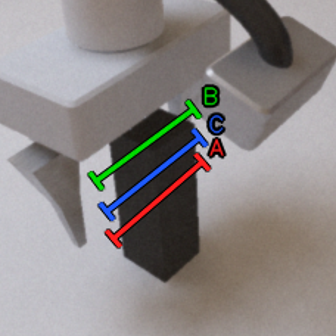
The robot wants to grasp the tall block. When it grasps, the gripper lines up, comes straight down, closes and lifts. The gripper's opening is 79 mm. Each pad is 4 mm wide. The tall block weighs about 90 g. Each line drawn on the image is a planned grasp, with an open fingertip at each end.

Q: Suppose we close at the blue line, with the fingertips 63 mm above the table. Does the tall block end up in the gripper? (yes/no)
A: yes
